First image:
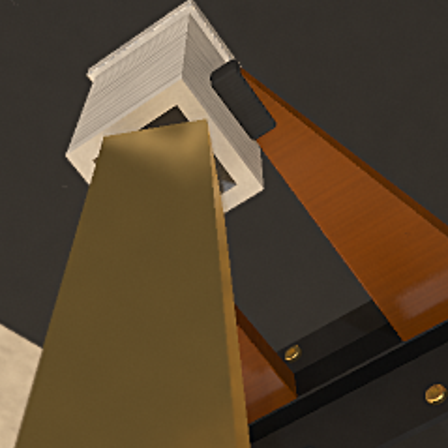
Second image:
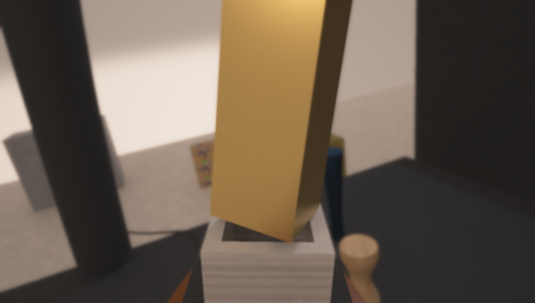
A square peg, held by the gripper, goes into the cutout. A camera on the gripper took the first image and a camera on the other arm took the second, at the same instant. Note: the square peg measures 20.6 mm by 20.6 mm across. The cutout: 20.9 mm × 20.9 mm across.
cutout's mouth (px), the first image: (164, 172)
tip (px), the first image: (164, 176)
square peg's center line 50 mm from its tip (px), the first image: (158, 284)
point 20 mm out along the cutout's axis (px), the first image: (158, 218)
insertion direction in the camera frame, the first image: [0.06, -0.41, 0.91]
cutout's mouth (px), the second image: (268, 216)
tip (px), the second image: (268, 210)
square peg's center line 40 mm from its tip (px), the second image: (287, 44)
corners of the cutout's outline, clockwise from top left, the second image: (231, 196), (304, 196), (314, 242), (221, 241)
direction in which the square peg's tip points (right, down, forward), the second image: [-0.10, 0.95, 0.28]
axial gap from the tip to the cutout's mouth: 1.7 mm
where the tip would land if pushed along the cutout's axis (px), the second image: (268, 216)
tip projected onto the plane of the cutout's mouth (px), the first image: (165, 172)

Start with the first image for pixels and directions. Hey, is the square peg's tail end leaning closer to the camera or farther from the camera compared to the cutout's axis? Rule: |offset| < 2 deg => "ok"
closer

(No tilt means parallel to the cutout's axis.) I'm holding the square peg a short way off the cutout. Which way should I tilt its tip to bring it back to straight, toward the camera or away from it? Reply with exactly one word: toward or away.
toward

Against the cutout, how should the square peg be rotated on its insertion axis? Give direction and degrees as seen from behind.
Anticlockwise 25°

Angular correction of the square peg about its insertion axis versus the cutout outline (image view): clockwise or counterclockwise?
counterclockwise

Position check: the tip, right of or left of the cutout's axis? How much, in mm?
right, 0.1 mm

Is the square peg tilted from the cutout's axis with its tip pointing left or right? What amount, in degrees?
left, 1 deg
